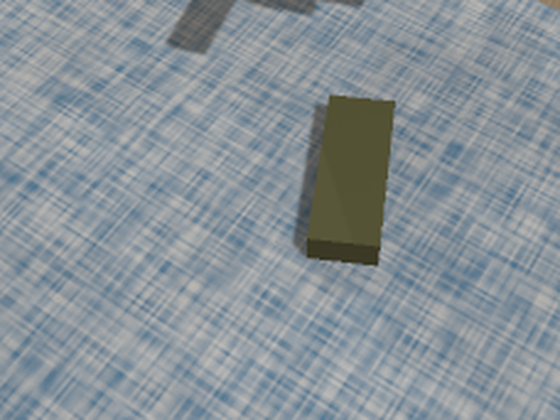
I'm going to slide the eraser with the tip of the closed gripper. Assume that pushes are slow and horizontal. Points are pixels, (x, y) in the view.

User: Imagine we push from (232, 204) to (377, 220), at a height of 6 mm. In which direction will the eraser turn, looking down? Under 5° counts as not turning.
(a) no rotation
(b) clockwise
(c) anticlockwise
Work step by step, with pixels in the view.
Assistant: In the view, it goes mostly right.
The center of mass is at (352, 177).
The push's line passes below the center of mass.
Pushing right, below the center of mass, turns it counterclockwise.
Answer: c
